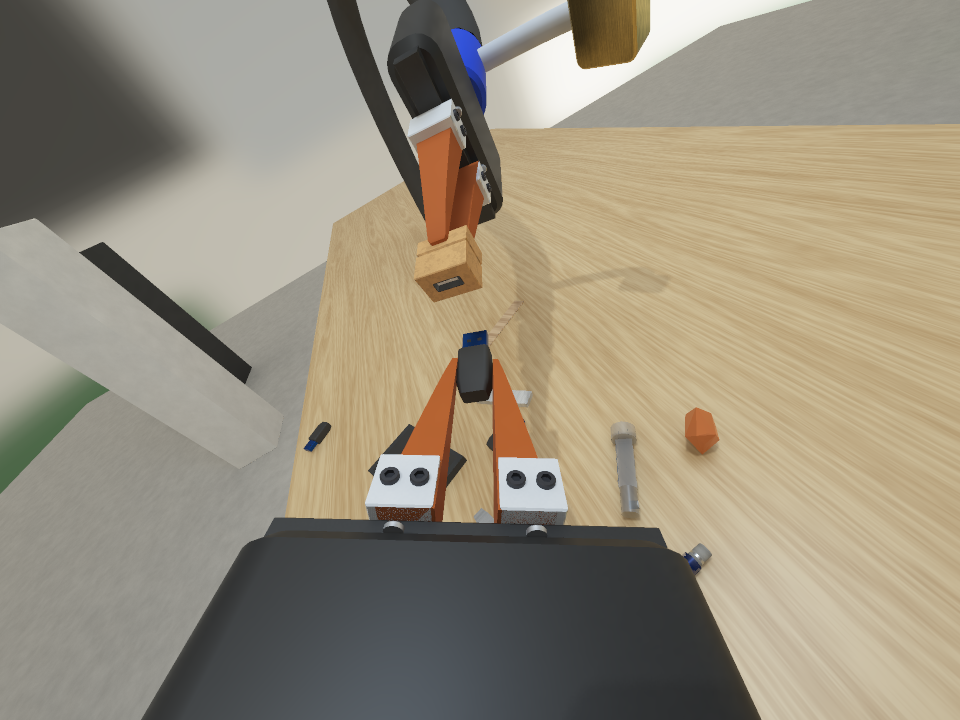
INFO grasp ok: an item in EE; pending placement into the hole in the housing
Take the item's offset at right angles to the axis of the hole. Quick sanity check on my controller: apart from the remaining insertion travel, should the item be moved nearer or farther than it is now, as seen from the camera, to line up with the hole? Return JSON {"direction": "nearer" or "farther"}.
{"direction": "nearer"}
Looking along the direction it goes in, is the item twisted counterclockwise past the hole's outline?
No.
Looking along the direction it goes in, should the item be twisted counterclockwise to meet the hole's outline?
Yes.
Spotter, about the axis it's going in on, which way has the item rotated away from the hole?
Clockwise
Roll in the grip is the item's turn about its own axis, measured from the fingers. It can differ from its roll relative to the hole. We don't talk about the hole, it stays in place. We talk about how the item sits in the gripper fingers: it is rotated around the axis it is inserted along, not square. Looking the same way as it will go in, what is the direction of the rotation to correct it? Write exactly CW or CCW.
CW
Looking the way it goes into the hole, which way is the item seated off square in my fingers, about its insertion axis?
Counterclockwise
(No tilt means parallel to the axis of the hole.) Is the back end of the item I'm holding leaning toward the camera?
Yes.
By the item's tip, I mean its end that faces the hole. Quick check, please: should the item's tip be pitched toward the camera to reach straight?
Yes
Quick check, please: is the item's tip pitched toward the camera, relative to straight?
No
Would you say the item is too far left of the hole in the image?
No
